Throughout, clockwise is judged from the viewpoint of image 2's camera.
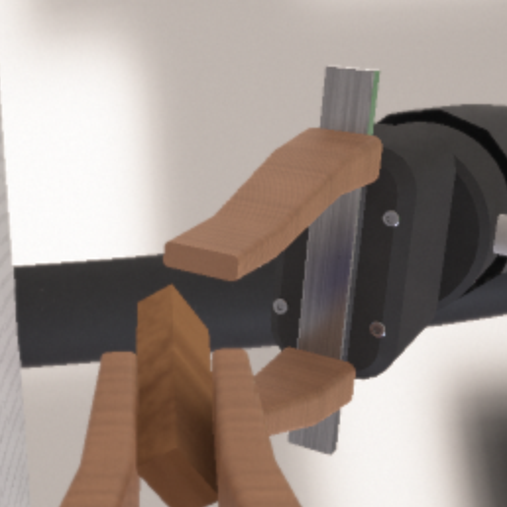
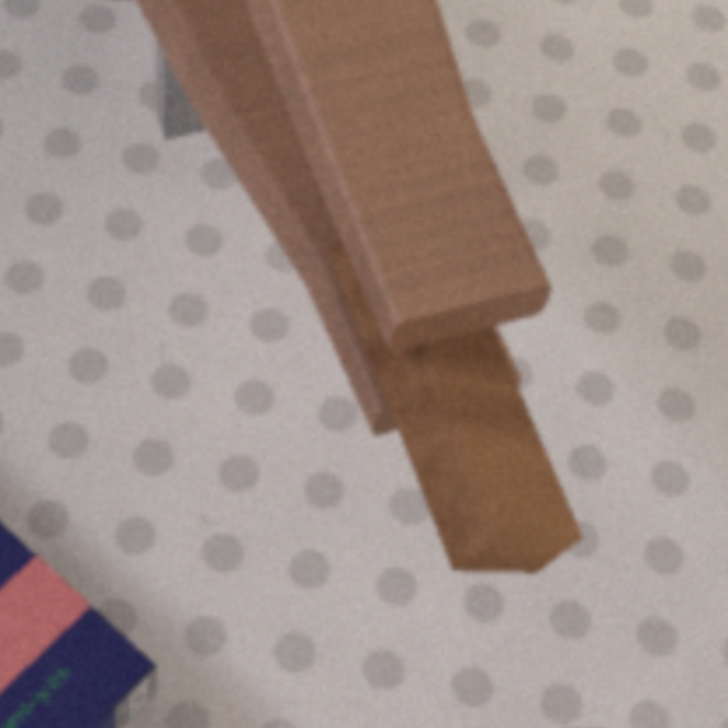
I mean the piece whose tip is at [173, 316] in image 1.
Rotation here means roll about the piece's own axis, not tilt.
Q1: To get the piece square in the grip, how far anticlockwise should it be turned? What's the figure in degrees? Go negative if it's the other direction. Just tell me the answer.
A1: 31.8

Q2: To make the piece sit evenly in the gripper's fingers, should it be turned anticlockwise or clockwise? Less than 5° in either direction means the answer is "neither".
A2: anticlockwise
